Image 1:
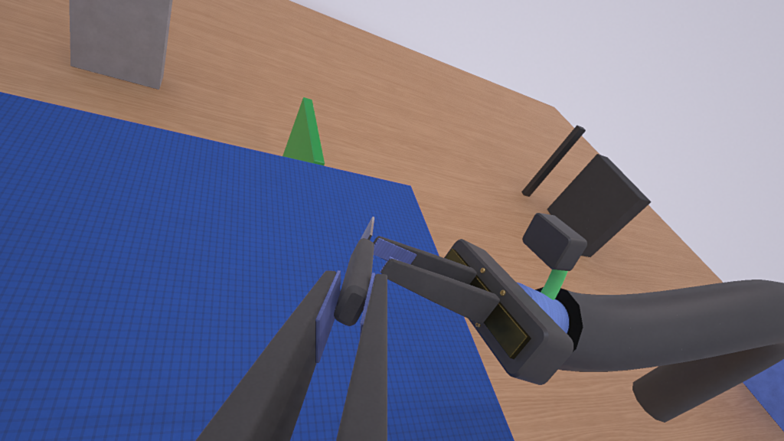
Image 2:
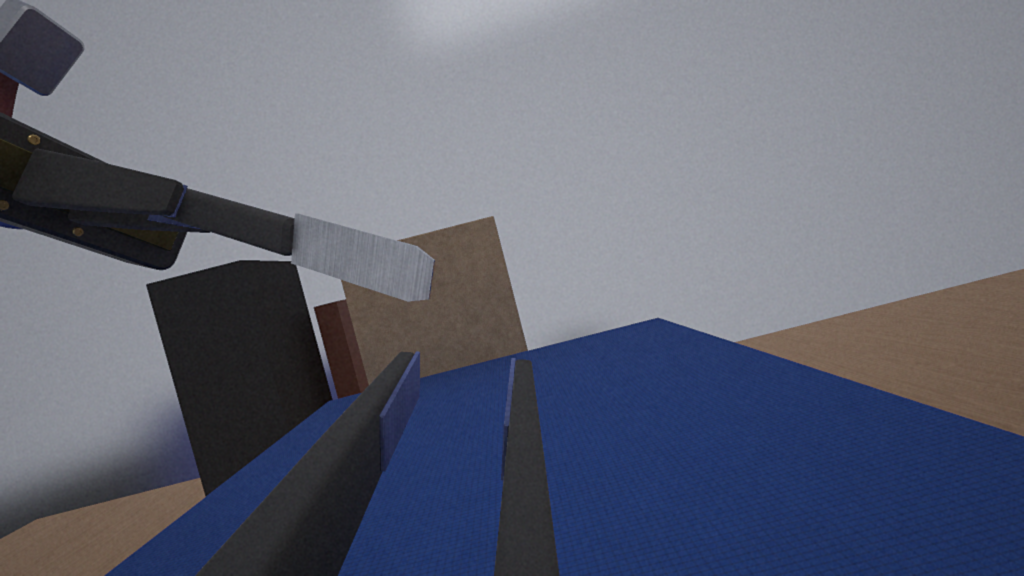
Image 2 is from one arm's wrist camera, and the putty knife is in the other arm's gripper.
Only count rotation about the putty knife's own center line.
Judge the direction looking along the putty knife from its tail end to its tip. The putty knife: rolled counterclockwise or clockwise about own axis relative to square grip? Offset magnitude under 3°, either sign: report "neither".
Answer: Clockwise
